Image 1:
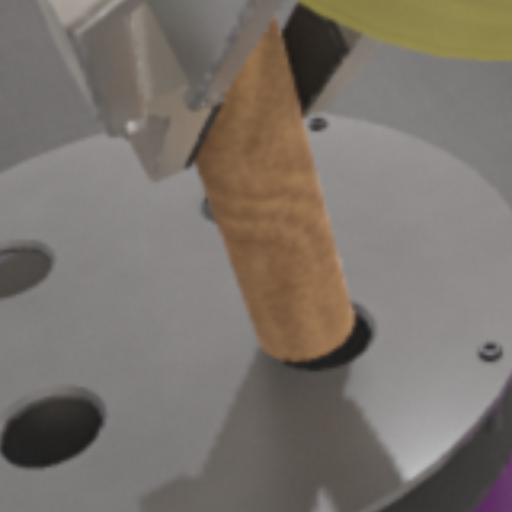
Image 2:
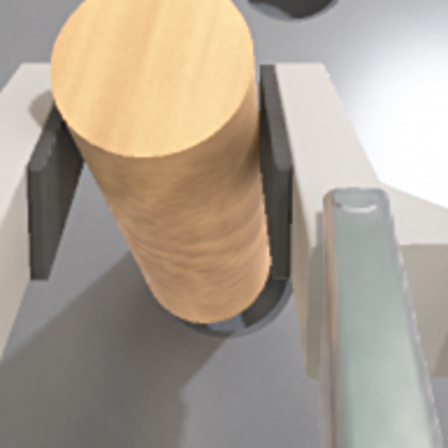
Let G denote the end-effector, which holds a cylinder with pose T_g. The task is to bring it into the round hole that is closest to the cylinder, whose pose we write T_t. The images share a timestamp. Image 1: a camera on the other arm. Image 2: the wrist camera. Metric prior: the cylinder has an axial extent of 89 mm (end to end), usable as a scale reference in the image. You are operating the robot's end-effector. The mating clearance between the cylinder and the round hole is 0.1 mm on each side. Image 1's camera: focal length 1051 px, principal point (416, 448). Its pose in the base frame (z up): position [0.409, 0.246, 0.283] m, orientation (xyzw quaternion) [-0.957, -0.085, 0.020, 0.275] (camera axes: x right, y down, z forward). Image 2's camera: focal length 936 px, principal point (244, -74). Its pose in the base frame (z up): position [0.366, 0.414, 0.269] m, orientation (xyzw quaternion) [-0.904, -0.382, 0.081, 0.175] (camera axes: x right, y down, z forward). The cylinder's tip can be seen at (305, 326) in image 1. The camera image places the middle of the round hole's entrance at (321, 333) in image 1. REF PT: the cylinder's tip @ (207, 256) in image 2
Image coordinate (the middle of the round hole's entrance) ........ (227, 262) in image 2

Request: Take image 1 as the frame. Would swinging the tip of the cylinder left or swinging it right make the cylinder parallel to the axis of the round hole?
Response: left
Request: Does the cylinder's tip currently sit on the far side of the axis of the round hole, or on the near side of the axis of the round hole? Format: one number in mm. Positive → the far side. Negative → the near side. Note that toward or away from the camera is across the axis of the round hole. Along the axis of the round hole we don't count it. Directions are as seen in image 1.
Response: -2
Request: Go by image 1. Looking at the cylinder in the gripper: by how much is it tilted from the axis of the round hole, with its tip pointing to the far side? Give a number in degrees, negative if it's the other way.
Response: 1
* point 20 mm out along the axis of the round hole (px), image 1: (310, 273)
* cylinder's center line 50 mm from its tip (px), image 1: (256, 165)
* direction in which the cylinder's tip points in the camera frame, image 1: [0.15, 0.65, 0.74]
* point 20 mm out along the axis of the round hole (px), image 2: (228, 235)
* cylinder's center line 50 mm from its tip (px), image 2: (182, 169)
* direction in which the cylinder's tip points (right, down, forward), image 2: [0.05, 0.57, 0.82]
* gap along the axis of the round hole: 5 mm
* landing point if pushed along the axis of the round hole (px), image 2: (207, 262)
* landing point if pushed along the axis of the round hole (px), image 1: (308, 339)
